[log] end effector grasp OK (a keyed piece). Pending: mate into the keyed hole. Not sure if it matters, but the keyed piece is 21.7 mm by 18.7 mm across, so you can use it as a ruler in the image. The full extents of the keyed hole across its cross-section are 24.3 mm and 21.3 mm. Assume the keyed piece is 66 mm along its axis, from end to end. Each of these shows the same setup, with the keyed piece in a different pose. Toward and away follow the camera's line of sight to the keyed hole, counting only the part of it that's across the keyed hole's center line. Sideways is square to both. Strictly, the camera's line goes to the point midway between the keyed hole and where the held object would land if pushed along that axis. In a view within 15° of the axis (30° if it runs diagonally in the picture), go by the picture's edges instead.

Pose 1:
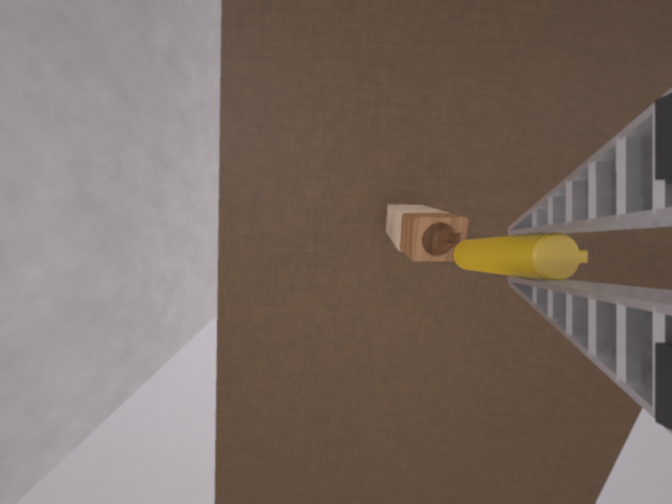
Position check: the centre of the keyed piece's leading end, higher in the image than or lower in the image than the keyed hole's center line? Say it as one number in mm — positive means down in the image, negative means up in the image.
+0.7
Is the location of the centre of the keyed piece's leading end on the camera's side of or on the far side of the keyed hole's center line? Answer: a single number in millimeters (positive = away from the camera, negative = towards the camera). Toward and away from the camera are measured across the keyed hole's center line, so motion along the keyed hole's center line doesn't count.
+19.4
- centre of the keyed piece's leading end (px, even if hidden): (467, 254)
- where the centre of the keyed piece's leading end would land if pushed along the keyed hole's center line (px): (465, 253)
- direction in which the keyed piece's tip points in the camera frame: [-0.03, 0.00, 1.00]

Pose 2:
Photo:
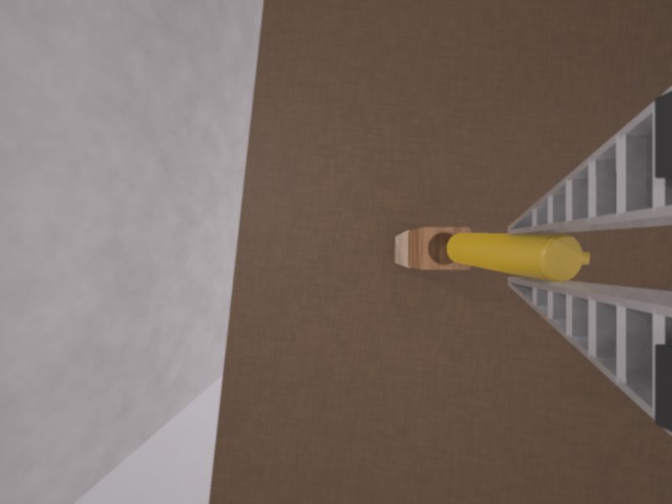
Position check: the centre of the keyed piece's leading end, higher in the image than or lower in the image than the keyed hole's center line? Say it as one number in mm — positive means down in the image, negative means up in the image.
-0.1
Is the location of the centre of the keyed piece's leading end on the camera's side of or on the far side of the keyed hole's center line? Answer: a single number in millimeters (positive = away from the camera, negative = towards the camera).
+5.5
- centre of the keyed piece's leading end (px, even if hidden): (459, 247)
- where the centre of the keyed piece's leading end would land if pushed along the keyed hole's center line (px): (453, 248)
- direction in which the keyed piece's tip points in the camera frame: [-0.14, -0.08, 0.99]

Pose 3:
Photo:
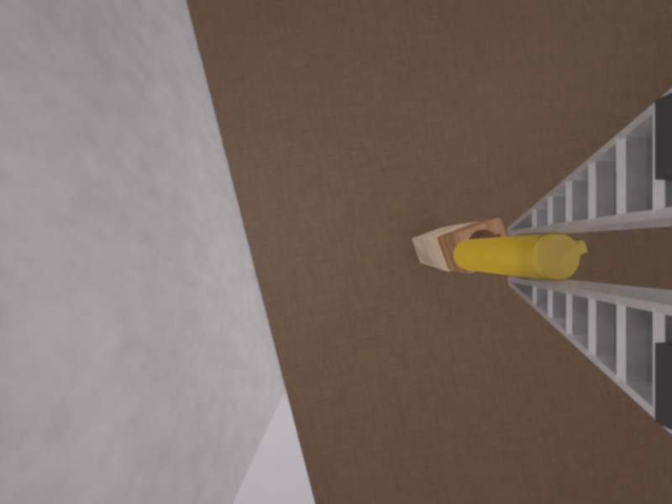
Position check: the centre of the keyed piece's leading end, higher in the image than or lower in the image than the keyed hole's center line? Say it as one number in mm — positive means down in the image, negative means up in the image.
+5.8
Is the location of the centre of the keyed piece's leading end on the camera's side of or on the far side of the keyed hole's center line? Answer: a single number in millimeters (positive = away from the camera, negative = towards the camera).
-17.0
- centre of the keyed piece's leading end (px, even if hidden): (467, 254)
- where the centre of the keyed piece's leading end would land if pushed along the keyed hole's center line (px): (459, 254)
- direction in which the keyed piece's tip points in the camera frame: [-0.03, 0.00, 1.00]
